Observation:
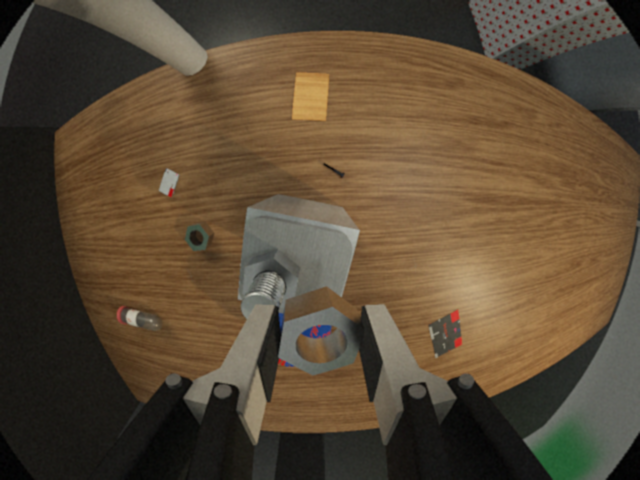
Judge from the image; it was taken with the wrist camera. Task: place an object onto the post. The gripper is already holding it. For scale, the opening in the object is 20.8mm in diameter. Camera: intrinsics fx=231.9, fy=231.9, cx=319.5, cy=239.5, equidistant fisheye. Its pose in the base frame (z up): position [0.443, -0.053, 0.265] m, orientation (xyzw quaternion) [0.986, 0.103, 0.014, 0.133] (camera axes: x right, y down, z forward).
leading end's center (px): [317, 321]
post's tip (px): [258, 310]
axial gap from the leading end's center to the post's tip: 7.3 mm
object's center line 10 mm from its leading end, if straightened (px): [317, 334]
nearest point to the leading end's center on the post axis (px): [255, 318]
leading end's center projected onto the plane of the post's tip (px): [317, 312]
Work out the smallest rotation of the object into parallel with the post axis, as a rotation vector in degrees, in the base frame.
[1, -6, 0]
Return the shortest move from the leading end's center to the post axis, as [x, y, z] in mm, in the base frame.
[-28.5, -5.9, 0.0]
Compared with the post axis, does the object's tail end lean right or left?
right
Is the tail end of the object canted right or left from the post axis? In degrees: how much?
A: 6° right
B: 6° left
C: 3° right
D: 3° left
A
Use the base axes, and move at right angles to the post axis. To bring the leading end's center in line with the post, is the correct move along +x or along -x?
-x
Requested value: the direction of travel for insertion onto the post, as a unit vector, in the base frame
[0.00, 0.00, -1.00]
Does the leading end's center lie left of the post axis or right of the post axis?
right
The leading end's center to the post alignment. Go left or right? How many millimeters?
28.3 mm left
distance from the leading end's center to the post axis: 29.1 mm
